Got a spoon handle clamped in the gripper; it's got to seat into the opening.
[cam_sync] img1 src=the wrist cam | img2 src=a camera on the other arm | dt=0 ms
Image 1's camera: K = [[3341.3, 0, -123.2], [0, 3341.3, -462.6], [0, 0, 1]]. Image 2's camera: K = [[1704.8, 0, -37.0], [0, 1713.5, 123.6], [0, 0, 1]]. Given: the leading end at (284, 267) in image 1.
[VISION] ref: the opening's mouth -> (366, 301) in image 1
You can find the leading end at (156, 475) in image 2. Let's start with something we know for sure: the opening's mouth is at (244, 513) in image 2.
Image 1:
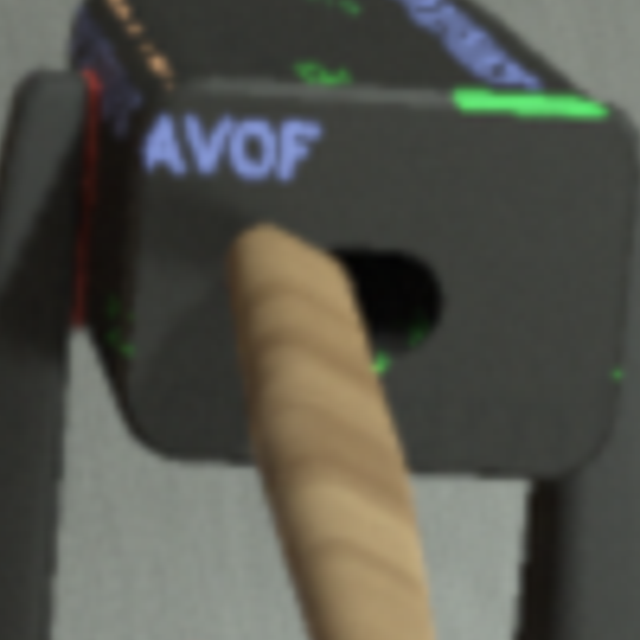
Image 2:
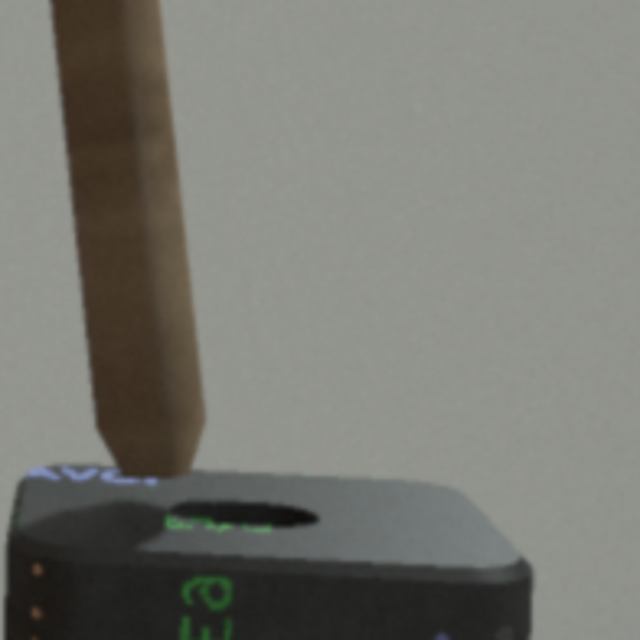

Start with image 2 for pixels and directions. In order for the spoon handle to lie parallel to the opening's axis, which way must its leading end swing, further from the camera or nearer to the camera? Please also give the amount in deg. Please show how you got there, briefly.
If it were straight, the spoon handle would be seen about 78° from end-on
It's seen about 81° from end-on
Its tail end leans 81 - 78 = 3° further from the camera, so its leading end points nearer to the camera
Answer: further, 3°

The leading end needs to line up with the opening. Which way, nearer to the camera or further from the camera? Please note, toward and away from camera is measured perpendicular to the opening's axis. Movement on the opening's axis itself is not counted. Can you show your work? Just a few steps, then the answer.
Image 2: leading end at (156, 475), opening at (244, 513)
Image 1: leading end at (284, 267), opening at (366, 301)
Let g be the gap along the axis, d the offset away from image 2's camera, and s the offset to the right in image 2
s ≈ -6.8 mm
In image 2 it looks 2.4 mm out along the axis: 0.97 g + 0.23 d + 0.01 s = 2.4
In image 1 it looks -5.2 mm out along the axis: 0.35 g - 0.68 d + 0.64 s = -5.2
Solving: g = 2.0 mm, d = 2.3 mm
Answer: nearer

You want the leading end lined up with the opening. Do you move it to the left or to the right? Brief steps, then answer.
Leading end at (156, 475), opening at (244, 513)
Gap along the axis ≈ 2.0 mm
Pushed straight in, it lands at (155, 500)
Its miss has a component of 89.7 px to the left
Scale that way ≈ 13.11 px/mm
Offset = 89.7 / 13.11 = 6.8 mm
Answer: right

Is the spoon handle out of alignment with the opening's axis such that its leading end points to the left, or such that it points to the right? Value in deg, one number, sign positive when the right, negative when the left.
8

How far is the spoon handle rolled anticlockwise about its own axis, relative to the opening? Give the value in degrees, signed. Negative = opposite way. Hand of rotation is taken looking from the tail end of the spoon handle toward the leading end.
-25
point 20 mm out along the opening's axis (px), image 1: (429, 389)
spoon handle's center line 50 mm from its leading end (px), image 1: (327, 452)
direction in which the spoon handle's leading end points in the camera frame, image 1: [0.07, 0.01, 1.00]
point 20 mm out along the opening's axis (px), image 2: (253, 250)
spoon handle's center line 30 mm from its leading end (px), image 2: (114, 92)
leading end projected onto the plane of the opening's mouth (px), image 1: (279, 259)
